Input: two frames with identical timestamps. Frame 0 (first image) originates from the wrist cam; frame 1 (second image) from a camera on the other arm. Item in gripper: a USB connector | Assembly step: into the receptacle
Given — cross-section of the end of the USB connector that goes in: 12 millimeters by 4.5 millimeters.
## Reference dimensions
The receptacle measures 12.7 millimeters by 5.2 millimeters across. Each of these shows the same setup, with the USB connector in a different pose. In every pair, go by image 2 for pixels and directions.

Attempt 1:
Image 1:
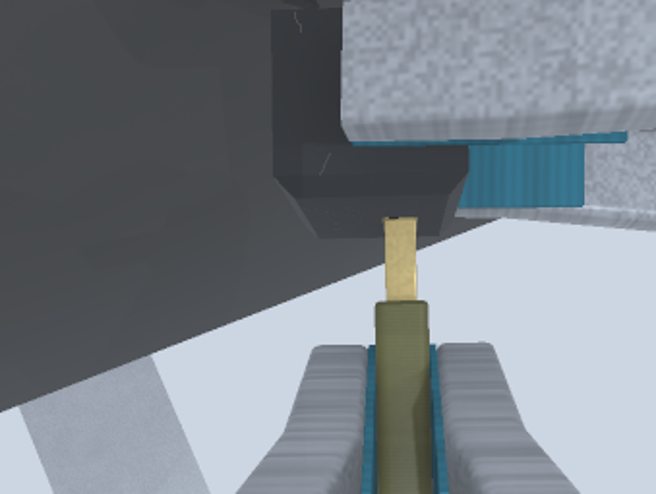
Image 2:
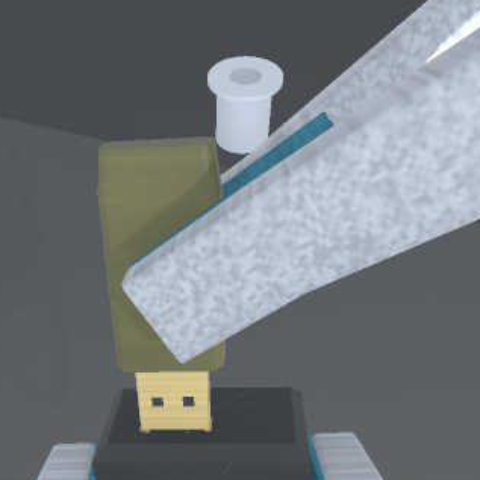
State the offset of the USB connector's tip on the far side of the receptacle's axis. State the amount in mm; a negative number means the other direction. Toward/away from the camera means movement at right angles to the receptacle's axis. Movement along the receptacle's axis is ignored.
0
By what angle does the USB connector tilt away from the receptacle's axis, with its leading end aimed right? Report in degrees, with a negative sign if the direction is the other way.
0
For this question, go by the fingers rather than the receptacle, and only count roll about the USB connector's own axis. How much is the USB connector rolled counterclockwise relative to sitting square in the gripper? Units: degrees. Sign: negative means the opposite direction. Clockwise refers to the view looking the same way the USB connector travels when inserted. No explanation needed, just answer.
0
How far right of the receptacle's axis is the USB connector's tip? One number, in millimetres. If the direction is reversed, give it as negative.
0
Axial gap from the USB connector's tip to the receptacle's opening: 0 mm

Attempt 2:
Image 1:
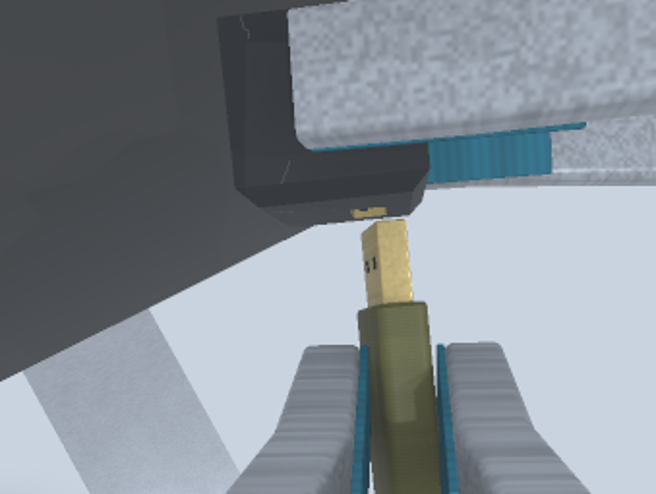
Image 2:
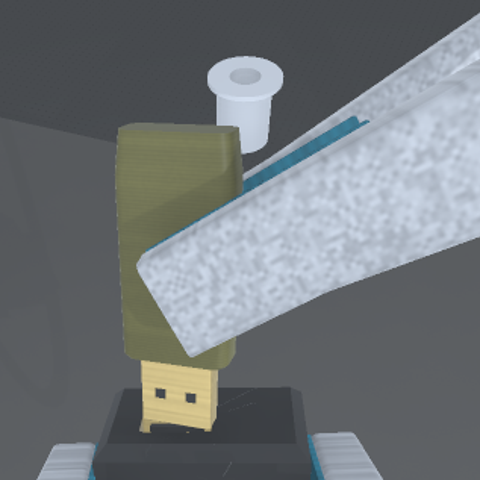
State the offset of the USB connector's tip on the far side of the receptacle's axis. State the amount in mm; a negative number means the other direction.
-2
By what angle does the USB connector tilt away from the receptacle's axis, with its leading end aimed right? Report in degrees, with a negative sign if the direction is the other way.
-3
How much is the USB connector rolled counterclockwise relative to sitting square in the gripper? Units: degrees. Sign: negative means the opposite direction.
-13
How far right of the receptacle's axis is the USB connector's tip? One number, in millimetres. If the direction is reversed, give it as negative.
1
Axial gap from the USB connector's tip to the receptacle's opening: 2 mm
